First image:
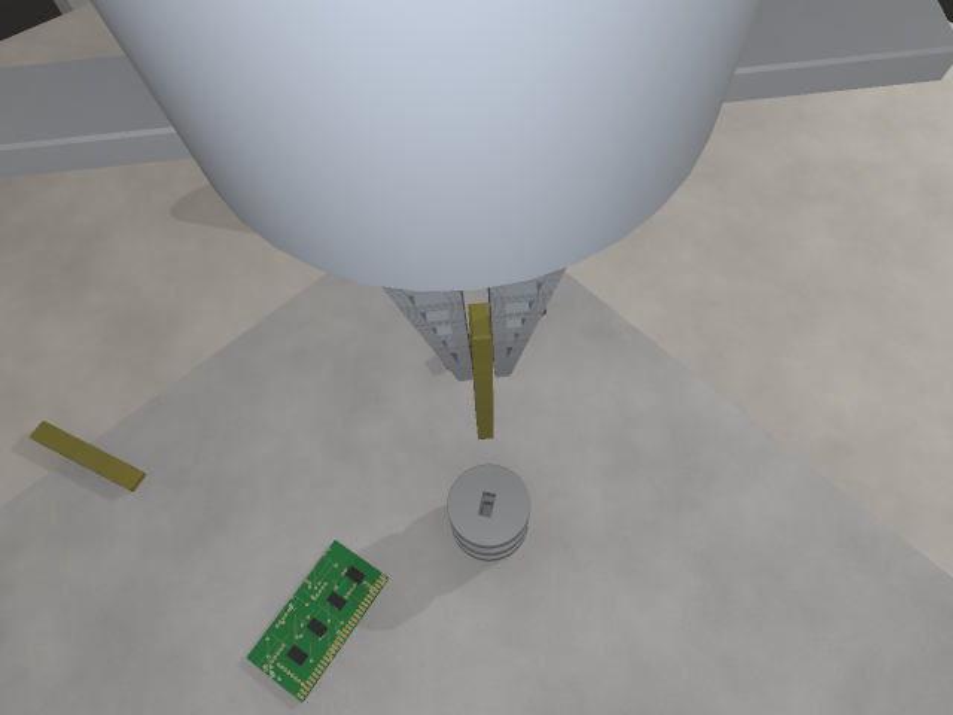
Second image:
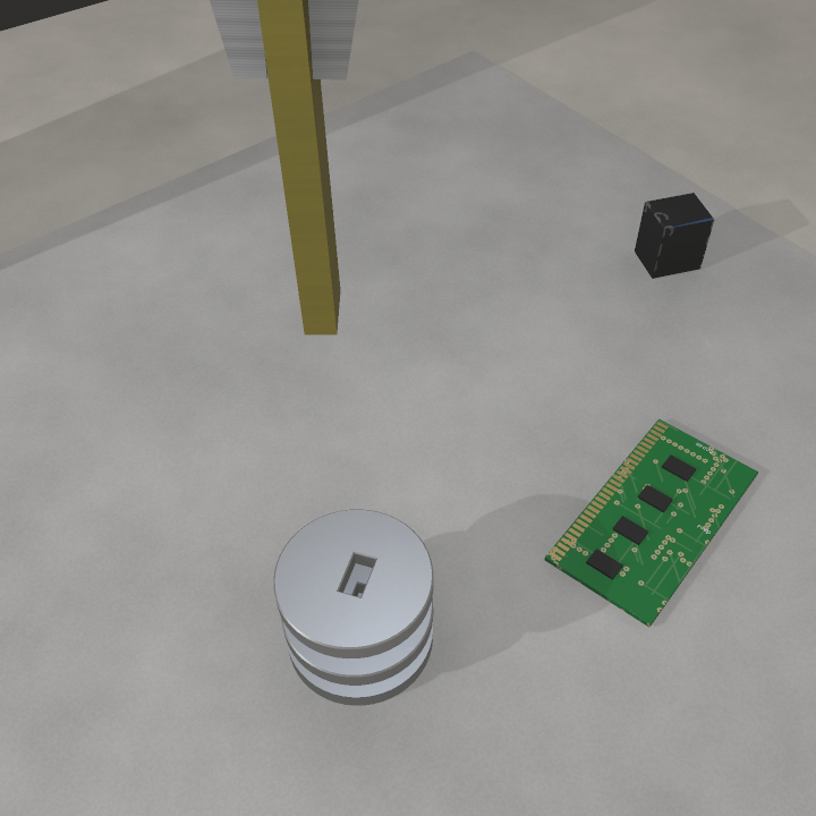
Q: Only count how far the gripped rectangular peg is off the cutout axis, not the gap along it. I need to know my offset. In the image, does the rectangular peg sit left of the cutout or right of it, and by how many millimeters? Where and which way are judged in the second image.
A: Left of it, 1 mm
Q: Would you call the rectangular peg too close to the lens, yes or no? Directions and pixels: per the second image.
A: Yes
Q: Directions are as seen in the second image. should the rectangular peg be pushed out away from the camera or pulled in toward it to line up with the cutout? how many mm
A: pushed out away from the camera, 2 mm
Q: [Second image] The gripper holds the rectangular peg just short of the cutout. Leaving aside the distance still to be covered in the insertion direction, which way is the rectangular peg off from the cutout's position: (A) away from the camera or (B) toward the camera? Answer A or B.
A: B
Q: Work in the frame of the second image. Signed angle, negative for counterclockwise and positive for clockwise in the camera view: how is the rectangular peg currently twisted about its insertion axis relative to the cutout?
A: -18°
